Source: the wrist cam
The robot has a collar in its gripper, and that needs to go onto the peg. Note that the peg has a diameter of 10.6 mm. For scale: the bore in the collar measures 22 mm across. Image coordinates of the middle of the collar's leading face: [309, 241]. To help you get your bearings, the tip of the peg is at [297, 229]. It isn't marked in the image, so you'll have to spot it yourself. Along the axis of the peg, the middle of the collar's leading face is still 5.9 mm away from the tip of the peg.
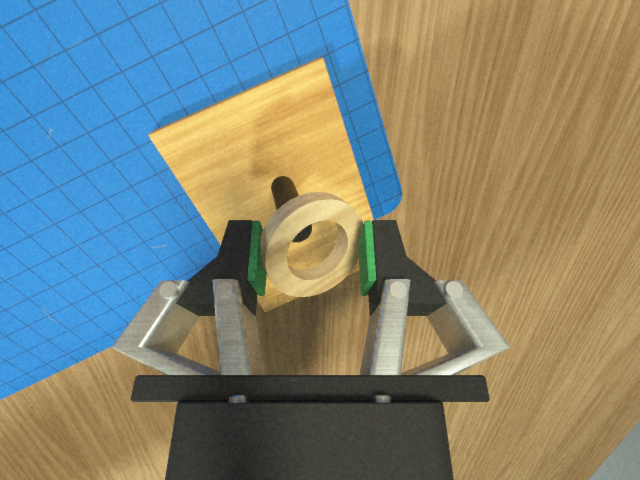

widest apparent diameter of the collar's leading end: 106 px
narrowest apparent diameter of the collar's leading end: 82 px
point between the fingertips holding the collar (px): [312, 232]
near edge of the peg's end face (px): [292, 216]
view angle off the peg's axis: 29°
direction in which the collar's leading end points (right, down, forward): [-0.46, -0.46, 0.76]
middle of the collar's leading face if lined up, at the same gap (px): [300, 237]
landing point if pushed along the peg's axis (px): [306, 233]

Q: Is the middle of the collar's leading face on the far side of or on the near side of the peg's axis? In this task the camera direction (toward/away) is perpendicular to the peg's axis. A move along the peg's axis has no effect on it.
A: far side

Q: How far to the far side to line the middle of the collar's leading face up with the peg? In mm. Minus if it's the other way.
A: -3

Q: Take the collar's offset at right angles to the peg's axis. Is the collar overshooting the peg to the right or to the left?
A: right

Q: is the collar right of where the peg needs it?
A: yes

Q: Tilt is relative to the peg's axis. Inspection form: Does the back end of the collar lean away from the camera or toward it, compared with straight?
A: The back end leans 5° away from the camera.

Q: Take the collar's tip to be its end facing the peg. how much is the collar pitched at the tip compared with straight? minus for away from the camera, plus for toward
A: +5°

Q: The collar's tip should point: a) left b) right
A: b
